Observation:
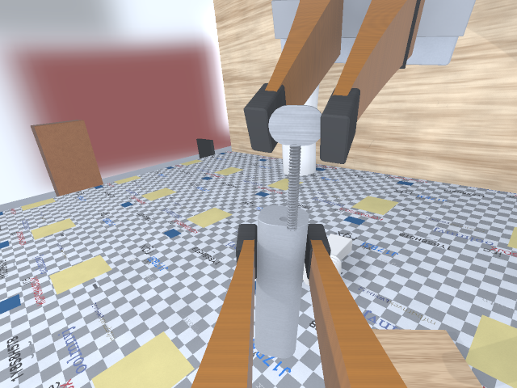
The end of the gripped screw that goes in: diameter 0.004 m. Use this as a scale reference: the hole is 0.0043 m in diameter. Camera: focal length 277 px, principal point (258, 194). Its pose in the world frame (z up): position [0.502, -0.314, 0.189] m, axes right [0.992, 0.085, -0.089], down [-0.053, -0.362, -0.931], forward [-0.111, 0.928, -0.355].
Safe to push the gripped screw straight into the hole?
Not yet. Move the gripped screw 2.9 mm to the left and 8.2 mm further from the camera. Then push it straight in.

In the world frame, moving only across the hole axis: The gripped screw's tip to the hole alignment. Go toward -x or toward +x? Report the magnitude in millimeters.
-x, 2.5 mm

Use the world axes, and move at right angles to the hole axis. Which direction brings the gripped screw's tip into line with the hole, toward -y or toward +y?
+y

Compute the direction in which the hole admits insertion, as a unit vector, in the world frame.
[-0.11, 0.00, -0.99]

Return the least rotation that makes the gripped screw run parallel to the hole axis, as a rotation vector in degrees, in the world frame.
[-2, 2, 0]
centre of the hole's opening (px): (285, 219)
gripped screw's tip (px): (291, 228)
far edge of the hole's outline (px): (285, 216)
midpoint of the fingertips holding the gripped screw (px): (293, 136)
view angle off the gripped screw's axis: 60°
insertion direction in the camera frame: [-0.02, 0.93, 0.37]

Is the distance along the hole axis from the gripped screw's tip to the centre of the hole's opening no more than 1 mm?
yes
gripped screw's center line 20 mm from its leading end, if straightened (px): (295, 177)
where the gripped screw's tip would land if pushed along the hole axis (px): (291, 229)
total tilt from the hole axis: 3°
